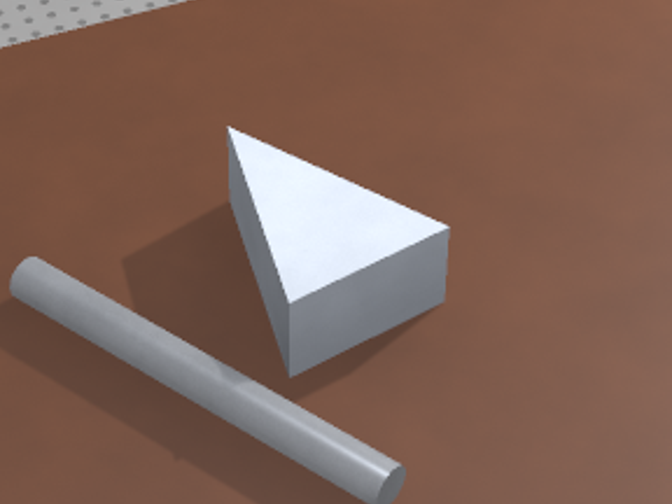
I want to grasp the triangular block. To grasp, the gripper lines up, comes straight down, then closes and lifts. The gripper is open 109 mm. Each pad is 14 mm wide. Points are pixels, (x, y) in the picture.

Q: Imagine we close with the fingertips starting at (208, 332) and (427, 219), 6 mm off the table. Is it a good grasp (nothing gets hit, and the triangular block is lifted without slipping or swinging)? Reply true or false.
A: true
